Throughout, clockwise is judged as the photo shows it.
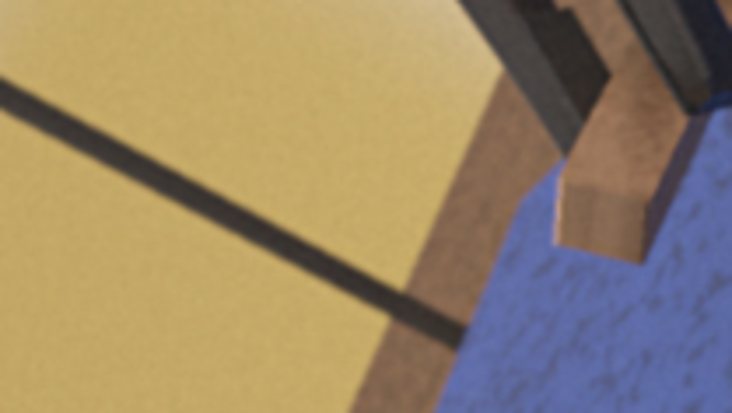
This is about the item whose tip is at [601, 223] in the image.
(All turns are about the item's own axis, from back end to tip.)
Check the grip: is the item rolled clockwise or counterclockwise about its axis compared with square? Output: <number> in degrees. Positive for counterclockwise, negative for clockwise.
31
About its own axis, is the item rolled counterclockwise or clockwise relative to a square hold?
Counterclockwise
